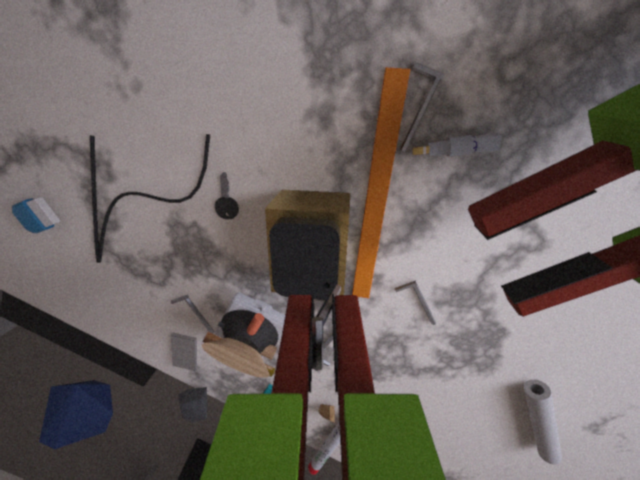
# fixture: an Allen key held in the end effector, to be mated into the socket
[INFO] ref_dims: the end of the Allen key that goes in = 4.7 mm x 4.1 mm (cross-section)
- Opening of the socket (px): (326, 285)
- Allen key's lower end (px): (337, 288)
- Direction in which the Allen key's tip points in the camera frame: [0.20, -0.09, 0.97]
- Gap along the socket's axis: 27.8 mm
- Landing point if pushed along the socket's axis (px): (339, 262)

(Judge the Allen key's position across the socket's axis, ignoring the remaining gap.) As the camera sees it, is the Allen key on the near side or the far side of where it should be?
the near side

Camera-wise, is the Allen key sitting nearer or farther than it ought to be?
nearer

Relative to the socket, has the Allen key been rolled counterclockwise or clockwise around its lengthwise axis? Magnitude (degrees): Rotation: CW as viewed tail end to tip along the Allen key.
Can't tell exactly from this view: probably between 1.0 degrees clockwise and 40.0 degrees counterclockwise. I'd look again from closer, or from another side.

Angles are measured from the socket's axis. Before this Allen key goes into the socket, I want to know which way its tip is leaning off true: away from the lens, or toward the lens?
Away from the lens

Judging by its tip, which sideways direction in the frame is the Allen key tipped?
Right

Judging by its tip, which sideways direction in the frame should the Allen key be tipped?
Left

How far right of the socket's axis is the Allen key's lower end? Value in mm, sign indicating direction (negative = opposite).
6.7
